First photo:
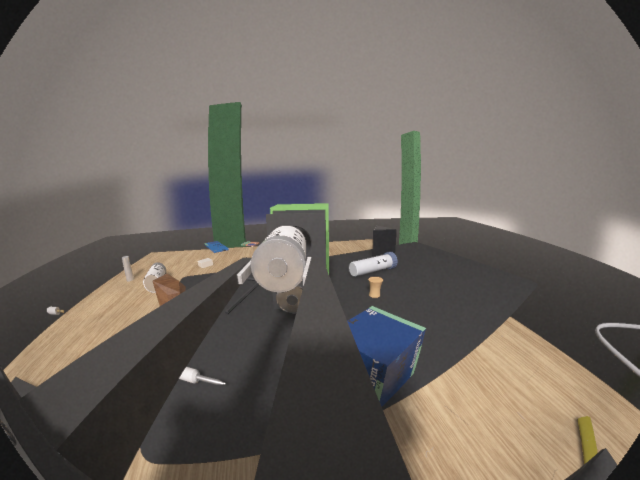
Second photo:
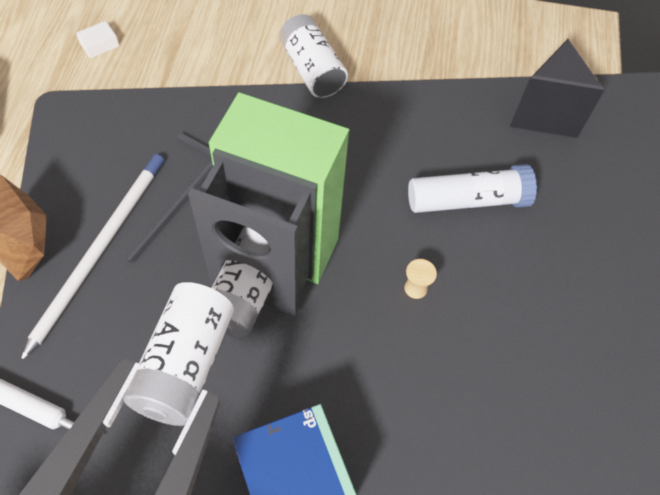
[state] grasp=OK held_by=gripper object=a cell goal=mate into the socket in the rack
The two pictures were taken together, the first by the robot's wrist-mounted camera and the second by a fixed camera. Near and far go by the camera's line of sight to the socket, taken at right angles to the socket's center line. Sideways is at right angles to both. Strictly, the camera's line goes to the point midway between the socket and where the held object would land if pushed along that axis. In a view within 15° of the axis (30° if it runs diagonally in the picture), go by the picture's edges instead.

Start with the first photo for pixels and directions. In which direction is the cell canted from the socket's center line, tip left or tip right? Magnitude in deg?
Left, 3°

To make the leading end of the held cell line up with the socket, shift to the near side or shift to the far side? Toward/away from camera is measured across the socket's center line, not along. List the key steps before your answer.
The first photo: tip at (286, 244), socket at (294, 243)
The second photo: tip at (204, 299), socket at (241, 240)
Let g be the gap along the axis, d the offset away from the first photo's camera, and s the offset to the right in the first photo
s ≈ -4.4 mm
In the first photo it looks 3.3 mm out along the axis: 0.29 g + 0.96 d + 0.04 s = 3.3
In the second photo it looks 28.7 mm out along the axis: 0.91 g + 0.41 d + 0.11 s = 28.7
Solving: g = 35.2 mm, d = -7.0 mm
=> Far side

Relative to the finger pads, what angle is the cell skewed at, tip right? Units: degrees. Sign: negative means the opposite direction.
-5

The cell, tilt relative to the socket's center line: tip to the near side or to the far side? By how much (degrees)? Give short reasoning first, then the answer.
If it were straight, the cell would be seen about 18° from end-on
It's seen about 13° from end-on
Its tail end leans 18 - 13 = 5° to the near side, so its tip points to the far side
=> Far side, 5°
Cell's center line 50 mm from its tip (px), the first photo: (277, 267)
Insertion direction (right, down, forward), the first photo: [0.02, -0.25, 0.97]
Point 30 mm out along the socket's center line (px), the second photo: (212, 296)
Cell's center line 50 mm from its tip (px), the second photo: (155, 411)
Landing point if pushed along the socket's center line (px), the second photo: (240, 231)
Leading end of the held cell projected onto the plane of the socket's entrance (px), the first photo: (294, 233)

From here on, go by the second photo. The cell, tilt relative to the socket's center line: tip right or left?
Left

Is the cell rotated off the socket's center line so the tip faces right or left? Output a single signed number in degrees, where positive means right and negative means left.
-4
